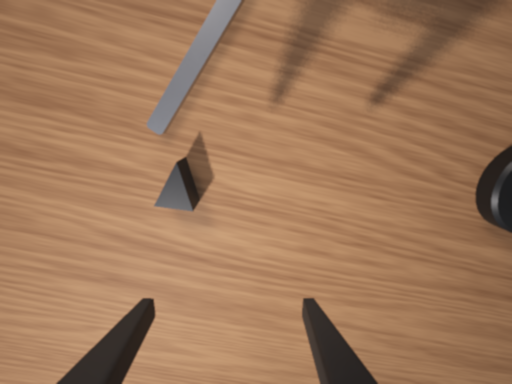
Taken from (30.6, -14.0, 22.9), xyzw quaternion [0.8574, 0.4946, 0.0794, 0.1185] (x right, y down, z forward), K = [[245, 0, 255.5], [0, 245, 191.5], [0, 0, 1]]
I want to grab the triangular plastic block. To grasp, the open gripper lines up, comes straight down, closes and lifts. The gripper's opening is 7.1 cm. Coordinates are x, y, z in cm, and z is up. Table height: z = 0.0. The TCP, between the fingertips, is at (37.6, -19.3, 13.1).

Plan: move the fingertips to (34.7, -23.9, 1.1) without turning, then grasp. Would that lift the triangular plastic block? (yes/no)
no

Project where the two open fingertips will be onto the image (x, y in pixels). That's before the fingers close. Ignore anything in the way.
(144, 213) and (220, 213)

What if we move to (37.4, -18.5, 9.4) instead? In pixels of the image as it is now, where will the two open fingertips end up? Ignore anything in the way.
(186, 257) and (301, 257)

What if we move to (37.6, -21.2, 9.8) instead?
(149, 281) and (264, 281)
